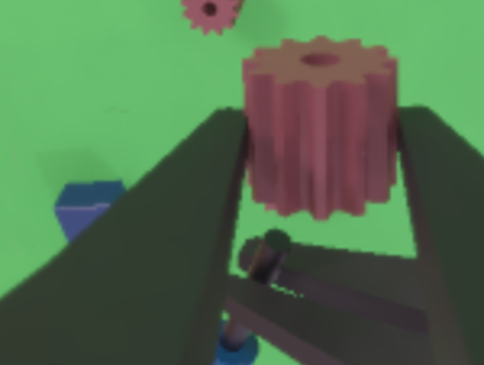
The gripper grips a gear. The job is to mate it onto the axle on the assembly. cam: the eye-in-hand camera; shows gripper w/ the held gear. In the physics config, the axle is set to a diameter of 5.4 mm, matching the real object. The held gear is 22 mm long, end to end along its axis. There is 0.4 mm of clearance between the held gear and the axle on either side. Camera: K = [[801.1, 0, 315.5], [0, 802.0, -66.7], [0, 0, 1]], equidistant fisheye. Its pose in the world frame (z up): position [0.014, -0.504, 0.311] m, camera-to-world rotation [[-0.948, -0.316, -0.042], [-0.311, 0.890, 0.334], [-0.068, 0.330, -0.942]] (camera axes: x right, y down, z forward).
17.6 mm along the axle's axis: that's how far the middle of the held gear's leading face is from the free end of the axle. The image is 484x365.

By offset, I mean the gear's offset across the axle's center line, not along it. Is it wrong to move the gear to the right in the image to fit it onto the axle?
Yes
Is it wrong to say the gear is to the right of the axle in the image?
No
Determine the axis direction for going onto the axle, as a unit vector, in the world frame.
[0.00, 0.99, -0.12]
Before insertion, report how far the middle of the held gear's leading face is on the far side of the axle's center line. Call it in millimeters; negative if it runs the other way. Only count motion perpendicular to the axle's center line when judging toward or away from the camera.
-0.6
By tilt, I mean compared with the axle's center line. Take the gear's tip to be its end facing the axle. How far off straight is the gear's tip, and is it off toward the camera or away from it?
12.5°, toward the camera
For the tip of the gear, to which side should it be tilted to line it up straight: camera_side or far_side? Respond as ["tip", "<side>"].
["tip", "far_side"]
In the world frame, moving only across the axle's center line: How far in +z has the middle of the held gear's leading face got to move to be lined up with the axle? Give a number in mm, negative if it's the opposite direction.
-1.1
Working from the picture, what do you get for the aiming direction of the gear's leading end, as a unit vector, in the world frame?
[-0.33, 0.93, 0.16]
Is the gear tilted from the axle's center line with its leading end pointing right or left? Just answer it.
Right
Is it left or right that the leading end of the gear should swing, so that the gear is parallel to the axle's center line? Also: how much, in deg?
21.8° left
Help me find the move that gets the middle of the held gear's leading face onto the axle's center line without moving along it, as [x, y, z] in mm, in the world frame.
[2.7, -0.1, -1.1]
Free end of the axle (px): [277, 239]
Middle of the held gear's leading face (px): [321, 184]
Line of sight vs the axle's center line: 42.3°
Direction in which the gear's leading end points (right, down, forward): [0.01, 0.98, 0.18]
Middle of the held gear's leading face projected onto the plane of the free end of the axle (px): [291, 248]
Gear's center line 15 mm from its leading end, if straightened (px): [351, 119]
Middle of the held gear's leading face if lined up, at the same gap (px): [306, 175]
